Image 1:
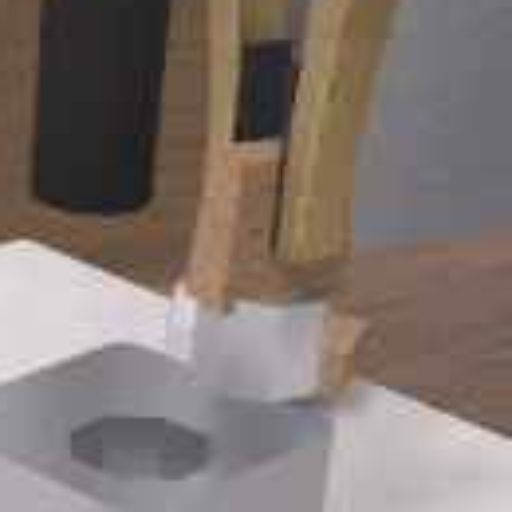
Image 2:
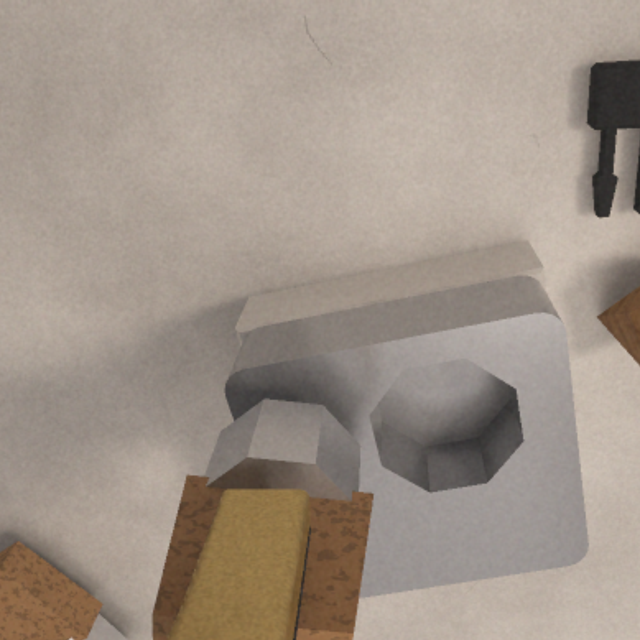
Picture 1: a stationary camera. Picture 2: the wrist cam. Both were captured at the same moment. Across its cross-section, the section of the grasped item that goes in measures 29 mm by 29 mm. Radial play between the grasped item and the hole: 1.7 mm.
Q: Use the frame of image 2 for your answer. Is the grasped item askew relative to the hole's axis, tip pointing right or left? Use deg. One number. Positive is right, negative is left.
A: 0
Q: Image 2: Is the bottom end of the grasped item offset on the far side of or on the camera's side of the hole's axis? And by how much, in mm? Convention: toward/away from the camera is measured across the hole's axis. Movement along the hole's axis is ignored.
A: 3.0 mm to the far side
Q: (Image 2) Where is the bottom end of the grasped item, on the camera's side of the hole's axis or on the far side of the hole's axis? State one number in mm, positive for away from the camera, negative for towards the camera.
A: 3.0
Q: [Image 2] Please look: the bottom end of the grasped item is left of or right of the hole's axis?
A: left
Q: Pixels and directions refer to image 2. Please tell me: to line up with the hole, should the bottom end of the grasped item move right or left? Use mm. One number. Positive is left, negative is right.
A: -33.8
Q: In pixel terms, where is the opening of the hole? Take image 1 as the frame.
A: (142, 446)
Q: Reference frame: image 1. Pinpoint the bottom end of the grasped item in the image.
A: (255, 376)
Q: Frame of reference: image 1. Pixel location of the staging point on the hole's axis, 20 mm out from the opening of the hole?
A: (149, 364)
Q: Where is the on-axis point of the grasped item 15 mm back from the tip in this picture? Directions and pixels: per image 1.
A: (262, 315)
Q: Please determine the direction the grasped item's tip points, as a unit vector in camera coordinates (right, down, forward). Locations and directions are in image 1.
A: [-0.06, 0.89, 0.46]
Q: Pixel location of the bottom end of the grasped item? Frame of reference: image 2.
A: (289, 458)
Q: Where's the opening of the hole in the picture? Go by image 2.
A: (447, 428)
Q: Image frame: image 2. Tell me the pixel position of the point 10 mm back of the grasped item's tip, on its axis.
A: (284, 485)
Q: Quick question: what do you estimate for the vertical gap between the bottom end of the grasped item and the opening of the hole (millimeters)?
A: 9.6
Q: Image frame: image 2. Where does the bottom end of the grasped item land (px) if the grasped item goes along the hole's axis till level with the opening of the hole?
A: (294, 435)
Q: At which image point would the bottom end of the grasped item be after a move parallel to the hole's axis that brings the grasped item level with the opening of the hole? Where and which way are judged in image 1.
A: (251, 414)
